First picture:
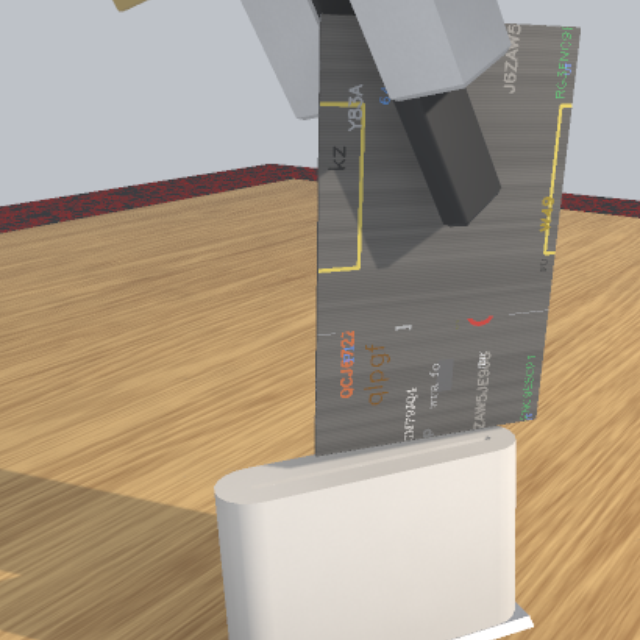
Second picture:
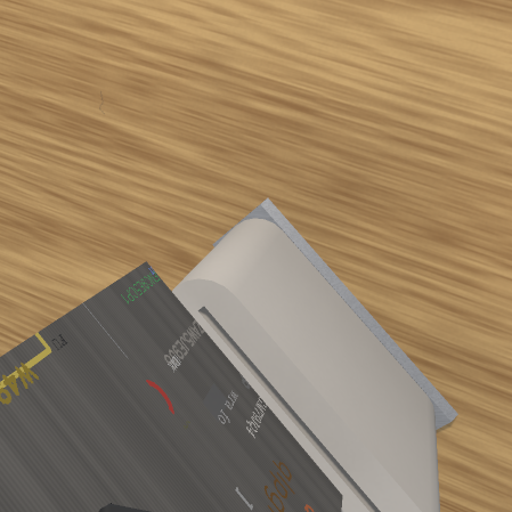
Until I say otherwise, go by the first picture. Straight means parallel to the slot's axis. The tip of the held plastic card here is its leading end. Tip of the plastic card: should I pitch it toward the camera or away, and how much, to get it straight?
Toward, 5°

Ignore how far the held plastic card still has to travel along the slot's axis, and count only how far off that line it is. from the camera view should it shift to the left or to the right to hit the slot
to the left

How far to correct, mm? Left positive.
11.8 mm

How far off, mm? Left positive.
-11.8 mm

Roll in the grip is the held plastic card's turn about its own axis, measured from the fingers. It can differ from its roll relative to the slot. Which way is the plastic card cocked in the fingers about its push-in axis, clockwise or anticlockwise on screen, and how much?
clockwise, 24°

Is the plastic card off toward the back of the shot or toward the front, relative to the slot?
Toward the back

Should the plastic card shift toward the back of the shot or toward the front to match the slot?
Toward the front

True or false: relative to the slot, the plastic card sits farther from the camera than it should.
True

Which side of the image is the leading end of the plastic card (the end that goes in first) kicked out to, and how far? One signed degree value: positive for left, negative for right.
4°

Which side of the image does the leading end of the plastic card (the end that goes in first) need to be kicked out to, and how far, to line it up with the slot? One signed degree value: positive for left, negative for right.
-4°
